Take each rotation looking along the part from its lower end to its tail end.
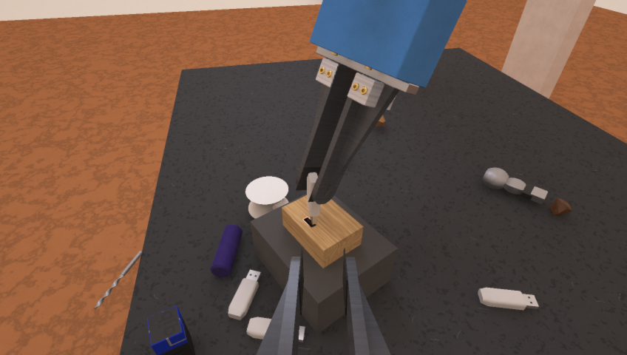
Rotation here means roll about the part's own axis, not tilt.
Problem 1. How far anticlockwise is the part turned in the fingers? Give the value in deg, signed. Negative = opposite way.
26
